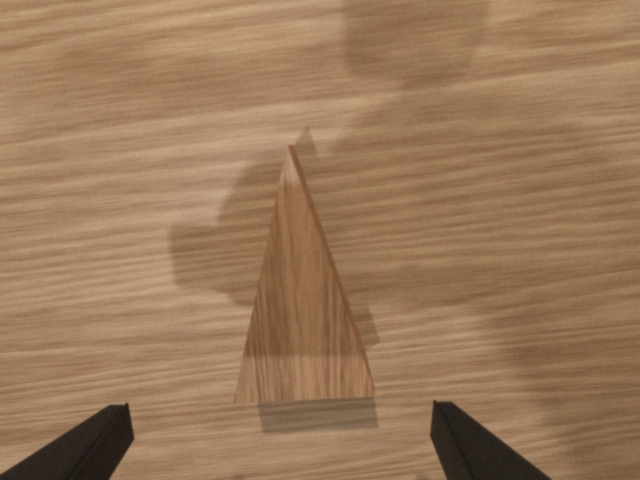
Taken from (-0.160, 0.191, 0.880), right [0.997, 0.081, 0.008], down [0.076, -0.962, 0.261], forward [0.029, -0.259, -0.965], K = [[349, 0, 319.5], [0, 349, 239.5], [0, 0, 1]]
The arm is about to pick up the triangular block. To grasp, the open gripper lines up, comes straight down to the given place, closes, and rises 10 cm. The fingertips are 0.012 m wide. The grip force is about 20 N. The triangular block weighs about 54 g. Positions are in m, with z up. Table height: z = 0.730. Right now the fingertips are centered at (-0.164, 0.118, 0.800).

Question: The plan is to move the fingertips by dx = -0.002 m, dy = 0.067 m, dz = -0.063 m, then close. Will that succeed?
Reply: Yes
